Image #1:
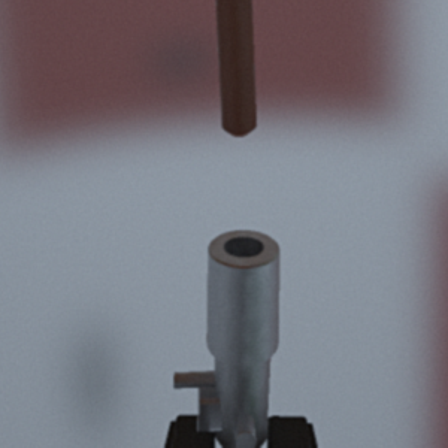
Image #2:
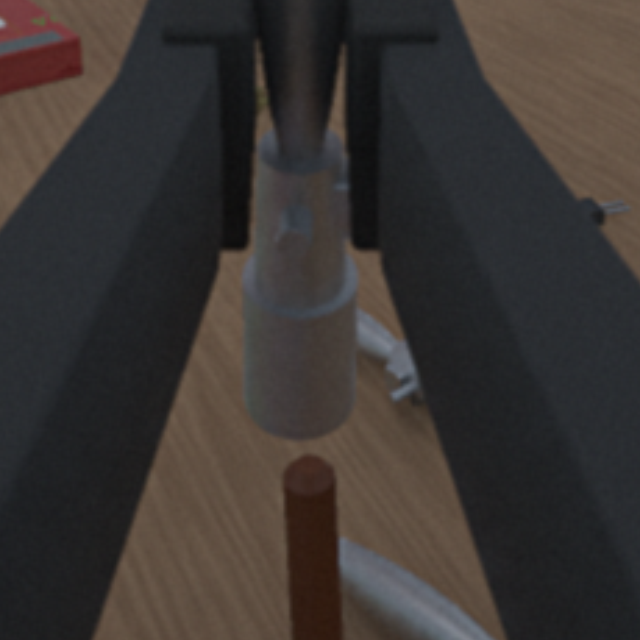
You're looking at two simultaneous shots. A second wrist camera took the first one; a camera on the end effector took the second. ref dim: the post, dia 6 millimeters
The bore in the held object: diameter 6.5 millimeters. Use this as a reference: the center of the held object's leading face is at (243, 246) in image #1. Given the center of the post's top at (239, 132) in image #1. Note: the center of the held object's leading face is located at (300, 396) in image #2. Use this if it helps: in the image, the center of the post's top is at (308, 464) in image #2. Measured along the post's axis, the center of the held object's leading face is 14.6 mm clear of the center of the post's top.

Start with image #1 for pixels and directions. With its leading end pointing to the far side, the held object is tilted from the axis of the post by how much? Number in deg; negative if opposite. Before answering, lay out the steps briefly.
Leading end at (243, 246)
30 mm back along its center line: (241, 432)
If it were straight, that would be at (250, 403)
The difference has a component of 31.6 px to the near side
At about 5.78 px/mm, that's 31.6 / 5.78 = 5.5 mm
Its back end leans asin(5.5 / 30) = 11° that way, so its leading end points to the far side
=> 11
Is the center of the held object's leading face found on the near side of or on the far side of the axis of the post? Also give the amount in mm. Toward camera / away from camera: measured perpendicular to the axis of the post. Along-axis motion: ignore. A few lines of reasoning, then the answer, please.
Image #1: leading end at (243, 246), post at (239, 132)
Image #2: leading end at (300, 396), post at (308, 464)
Let g be the gap along the axis, d the offset away from image #1's camera, and s the offset to the right in image #1
s ≈ -0.1 mm
In image #1 it looks 17.3 mm out along the axis: 0.87 g - 0.5 d = 17.3
In image #2 it looks 6.1 mm out along the axis: 0.8 g + 0.6 d + 0.04 s = 6.1
Solving: g = 14.6 mm, d = -9.3 mm
=> Near side, 9.3 mm
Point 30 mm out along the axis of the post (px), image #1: (246, 286)
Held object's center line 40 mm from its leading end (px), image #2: (300, 56)
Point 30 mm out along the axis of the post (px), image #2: (295, 211)
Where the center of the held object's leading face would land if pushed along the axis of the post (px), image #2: (306, 525)
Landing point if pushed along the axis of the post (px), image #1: (240, 163)
